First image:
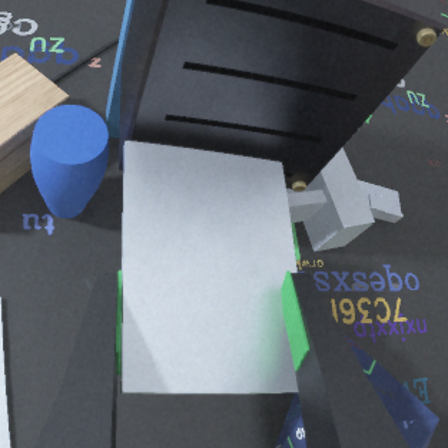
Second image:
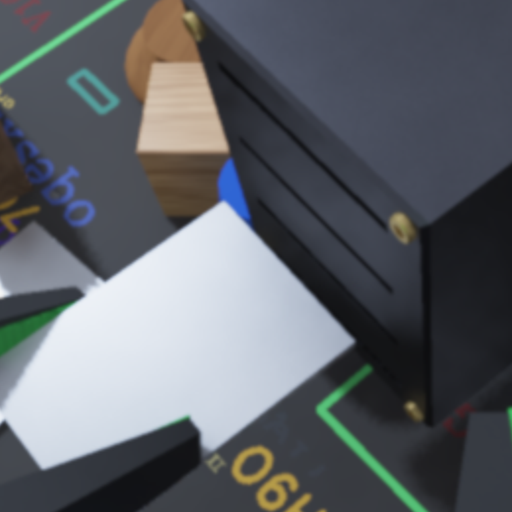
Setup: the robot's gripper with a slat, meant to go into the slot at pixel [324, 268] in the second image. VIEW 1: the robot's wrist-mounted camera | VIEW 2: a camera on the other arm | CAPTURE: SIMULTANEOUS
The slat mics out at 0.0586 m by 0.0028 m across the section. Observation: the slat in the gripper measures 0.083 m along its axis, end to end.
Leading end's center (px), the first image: (206, 152)
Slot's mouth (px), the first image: (247, 128)
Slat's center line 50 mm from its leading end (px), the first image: (215, 287)
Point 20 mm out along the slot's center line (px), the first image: (254, 177)
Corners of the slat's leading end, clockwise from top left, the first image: (125, 140), (281, 162), (278, 165), (124, 144)
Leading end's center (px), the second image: (288, 271)
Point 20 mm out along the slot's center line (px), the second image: (264, 313)
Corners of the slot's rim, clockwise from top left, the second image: (256, 195), (397, 340), (397, 346), (258, 202)
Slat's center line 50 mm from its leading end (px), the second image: (139, 379)
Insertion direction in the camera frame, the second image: [0.76, -0.60, 0.23]
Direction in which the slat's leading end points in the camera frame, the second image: [0.76, -0.60, 0.23]
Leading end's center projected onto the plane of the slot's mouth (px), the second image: (301, 261)
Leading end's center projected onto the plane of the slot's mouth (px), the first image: (205, 141)
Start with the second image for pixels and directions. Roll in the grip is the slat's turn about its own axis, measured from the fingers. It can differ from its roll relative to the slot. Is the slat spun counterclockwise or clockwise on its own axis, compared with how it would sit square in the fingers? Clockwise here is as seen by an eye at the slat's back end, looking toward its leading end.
Clockwise
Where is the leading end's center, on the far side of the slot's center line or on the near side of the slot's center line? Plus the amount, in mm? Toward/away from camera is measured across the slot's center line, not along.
Far side, 16 mm
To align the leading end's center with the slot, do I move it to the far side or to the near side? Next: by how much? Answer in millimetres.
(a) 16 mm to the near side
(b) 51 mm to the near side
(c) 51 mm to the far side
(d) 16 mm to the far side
a
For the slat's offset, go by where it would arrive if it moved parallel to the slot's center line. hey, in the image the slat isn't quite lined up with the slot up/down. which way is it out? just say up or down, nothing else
up
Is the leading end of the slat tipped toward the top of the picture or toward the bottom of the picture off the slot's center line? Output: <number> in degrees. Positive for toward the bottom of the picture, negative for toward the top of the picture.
0
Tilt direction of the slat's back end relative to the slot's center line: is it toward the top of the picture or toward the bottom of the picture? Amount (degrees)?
0 deg
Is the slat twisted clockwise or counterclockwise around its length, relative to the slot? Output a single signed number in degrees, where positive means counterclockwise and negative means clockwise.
-2
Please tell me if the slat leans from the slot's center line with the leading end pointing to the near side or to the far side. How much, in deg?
0 deg
